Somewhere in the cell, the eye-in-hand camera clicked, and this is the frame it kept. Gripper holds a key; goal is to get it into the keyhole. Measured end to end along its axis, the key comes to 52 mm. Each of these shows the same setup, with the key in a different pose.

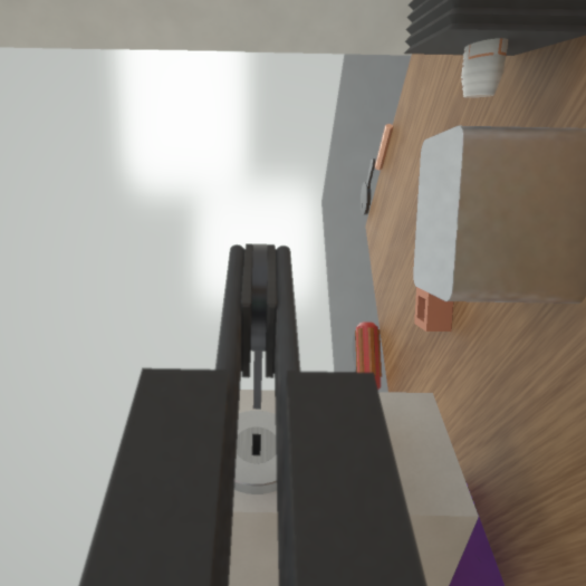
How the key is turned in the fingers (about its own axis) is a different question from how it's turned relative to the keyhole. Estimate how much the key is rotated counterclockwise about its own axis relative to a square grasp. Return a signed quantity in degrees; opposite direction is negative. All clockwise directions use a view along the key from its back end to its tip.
0
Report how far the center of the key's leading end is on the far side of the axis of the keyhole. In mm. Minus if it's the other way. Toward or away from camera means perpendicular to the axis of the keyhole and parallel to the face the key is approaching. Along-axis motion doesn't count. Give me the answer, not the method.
0.0
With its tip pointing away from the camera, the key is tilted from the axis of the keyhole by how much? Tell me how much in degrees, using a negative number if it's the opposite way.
0
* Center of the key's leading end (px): (257, 406)

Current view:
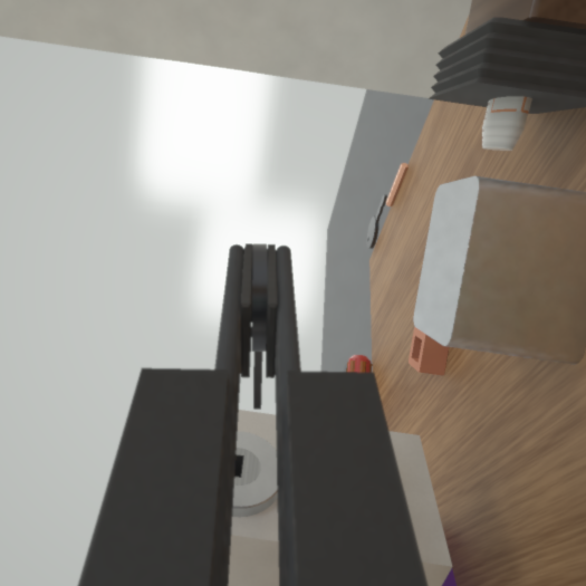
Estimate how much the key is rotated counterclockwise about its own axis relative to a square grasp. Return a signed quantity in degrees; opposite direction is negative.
1
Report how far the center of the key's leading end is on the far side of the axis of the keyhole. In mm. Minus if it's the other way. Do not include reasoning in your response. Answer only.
3.8
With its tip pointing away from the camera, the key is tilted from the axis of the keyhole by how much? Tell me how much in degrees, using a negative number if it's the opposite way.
2
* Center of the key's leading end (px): (257, 406)

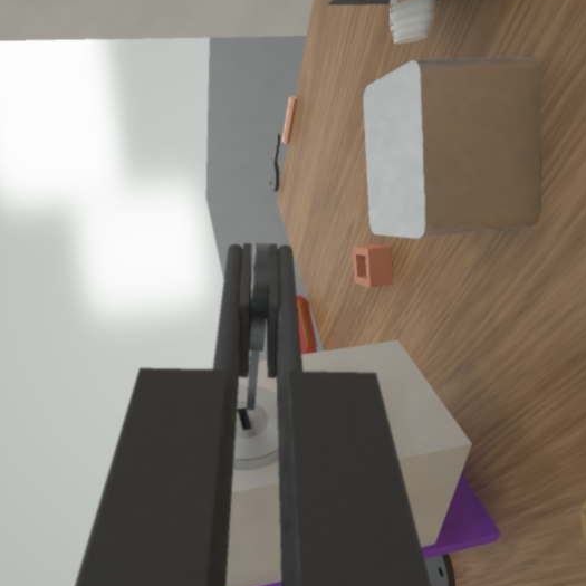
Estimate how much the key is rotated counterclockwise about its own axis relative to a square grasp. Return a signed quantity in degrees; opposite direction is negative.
0
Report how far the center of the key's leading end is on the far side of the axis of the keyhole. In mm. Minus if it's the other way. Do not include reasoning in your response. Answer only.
1.7
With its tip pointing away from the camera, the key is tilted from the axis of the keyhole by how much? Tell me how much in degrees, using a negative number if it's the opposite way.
-1
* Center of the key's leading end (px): (250, 407)

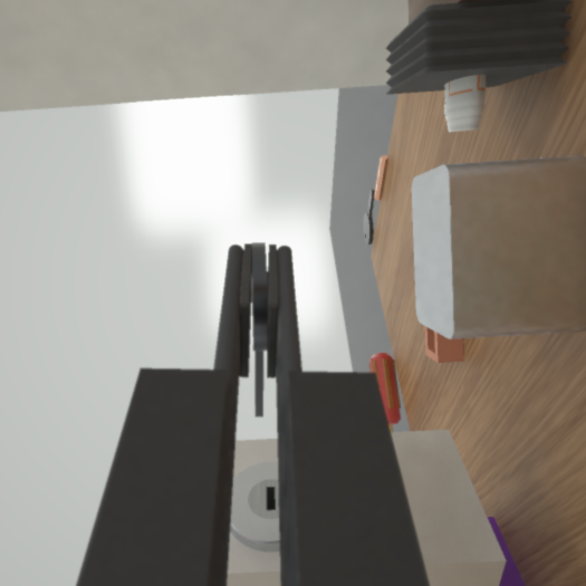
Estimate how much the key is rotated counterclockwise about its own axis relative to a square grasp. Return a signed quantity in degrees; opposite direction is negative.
2
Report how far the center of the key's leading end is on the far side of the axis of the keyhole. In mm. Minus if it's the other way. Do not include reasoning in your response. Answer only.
5.9
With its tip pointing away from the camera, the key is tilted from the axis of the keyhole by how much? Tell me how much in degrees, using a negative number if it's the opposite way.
-1
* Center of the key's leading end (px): (258, 414)
